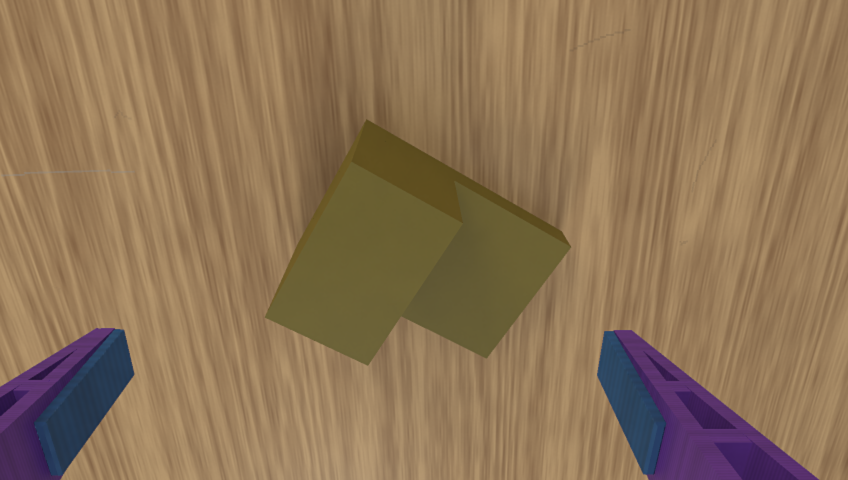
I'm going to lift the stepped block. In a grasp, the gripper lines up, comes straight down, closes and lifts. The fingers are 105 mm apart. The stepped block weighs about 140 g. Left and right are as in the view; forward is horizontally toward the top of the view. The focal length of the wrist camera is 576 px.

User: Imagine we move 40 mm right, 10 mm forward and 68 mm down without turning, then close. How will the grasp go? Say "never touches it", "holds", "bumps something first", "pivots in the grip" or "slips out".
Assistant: bumps something first
